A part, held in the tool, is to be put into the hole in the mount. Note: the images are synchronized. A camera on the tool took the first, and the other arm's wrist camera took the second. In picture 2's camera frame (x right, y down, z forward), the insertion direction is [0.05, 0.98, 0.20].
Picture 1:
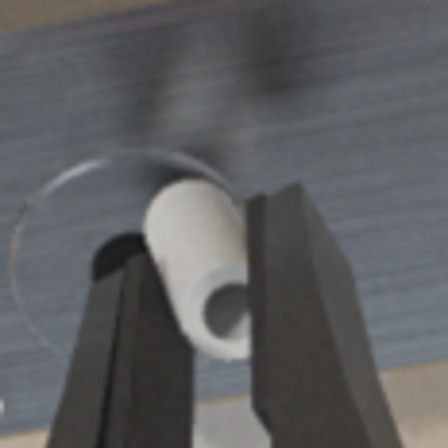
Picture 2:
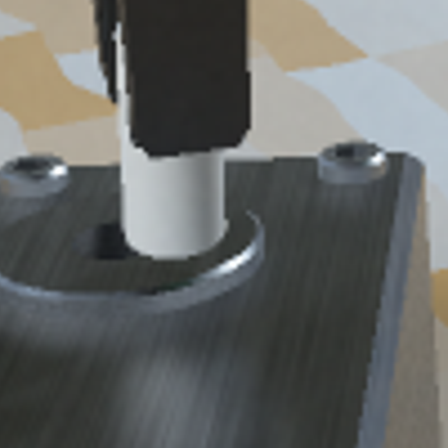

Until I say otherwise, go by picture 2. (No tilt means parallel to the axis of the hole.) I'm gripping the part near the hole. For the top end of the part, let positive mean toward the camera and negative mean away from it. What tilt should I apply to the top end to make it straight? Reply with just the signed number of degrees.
-12
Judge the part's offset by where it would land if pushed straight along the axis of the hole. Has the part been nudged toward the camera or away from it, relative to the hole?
Toward it
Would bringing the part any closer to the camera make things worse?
Yes
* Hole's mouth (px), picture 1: (136, 273)
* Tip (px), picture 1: (191, 224)
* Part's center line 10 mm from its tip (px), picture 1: (214, 273)
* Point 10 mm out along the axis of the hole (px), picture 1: (131, 337)
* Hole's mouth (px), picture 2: (123, 239)
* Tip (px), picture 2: (175, 229)
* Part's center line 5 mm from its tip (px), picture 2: (172, 171)
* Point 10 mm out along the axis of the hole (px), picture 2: (112, 113)
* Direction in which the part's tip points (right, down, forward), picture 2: [-0.01, 0.92, 0.39]
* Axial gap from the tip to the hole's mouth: 2.8 mm
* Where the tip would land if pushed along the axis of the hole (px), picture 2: (177, 265)
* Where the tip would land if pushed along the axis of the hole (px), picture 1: (191, 208)
